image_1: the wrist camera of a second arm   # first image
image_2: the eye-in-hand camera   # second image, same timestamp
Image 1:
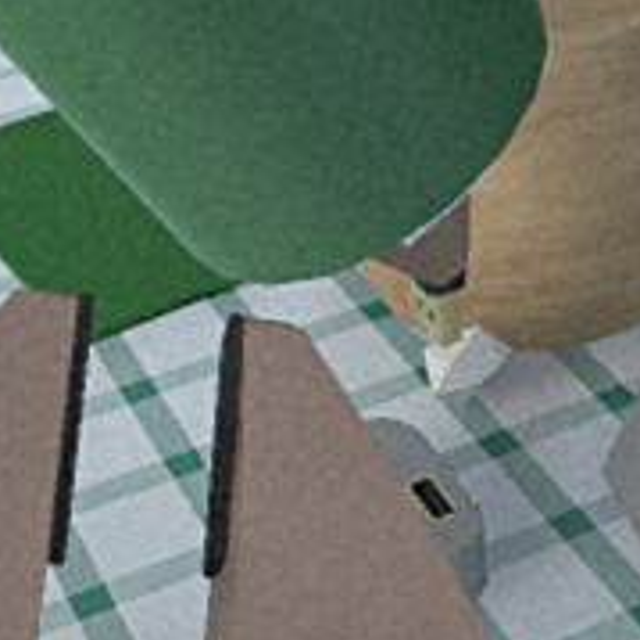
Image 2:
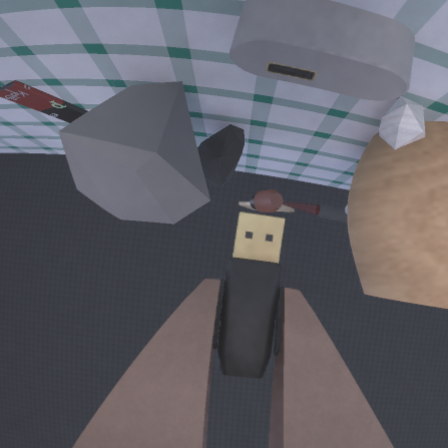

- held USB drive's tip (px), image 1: (438, 330)
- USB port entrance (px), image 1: (431, 498)
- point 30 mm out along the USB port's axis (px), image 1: (420, 380)
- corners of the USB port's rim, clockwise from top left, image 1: (407, 485), (429, 477), (456, 512), (433, 520)
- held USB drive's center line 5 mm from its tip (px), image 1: (436, 308)
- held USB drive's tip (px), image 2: (261, 215)
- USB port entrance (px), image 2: (291, 71)
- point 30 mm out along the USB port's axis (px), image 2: (270, 174)
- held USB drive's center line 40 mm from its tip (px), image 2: (242, 365)
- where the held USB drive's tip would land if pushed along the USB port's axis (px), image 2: (287, 78)
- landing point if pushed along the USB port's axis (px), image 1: (451, 491)
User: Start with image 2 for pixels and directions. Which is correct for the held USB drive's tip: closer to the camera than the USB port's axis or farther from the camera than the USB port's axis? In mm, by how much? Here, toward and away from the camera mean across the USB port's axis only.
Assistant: farther, 4.5 mm
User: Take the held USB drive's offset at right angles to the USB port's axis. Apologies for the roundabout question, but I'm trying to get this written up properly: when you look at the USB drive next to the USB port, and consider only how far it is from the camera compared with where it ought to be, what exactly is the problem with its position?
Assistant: It's too far from the camera
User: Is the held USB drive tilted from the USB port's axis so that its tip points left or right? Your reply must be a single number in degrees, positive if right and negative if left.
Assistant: 0
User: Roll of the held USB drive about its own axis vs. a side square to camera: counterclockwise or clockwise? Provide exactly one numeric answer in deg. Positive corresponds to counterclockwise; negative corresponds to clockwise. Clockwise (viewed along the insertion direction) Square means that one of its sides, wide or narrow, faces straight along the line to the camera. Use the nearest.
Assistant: -3
